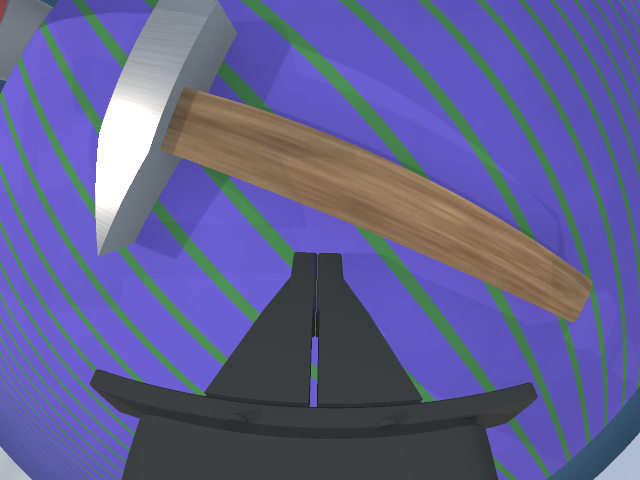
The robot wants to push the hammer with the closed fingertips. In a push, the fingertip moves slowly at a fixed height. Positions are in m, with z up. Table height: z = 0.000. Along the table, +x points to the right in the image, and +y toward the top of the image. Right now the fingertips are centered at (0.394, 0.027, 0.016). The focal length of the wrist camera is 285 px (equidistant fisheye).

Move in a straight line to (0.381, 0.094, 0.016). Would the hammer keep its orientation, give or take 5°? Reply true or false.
false

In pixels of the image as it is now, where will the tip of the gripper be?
(283, 99)

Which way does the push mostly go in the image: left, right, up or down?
up

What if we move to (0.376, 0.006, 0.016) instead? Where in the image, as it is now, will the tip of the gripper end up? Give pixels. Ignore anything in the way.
(274, 314)

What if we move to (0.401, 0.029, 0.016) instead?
(334, 264)

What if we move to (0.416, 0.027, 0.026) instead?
(376, 274)

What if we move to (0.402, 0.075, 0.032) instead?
(341, 140)
